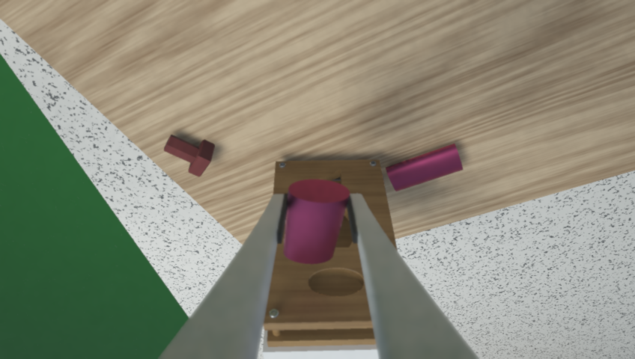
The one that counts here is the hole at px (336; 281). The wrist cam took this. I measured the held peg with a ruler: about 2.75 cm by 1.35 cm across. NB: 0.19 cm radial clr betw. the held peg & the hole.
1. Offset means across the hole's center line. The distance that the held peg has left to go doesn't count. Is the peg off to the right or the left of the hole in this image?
The left

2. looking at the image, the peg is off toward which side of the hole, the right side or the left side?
the left side

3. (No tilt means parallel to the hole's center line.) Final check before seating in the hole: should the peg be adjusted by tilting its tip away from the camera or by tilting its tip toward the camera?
It should be adjusted by tilting its tip 4° toward the camera.

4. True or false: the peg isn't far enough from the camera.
False

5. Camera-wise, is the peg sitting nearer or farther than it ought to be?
farther

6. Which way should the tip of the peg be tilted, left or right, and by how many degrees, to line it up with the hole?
Right, 6 degrees

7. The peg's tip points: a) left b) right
a
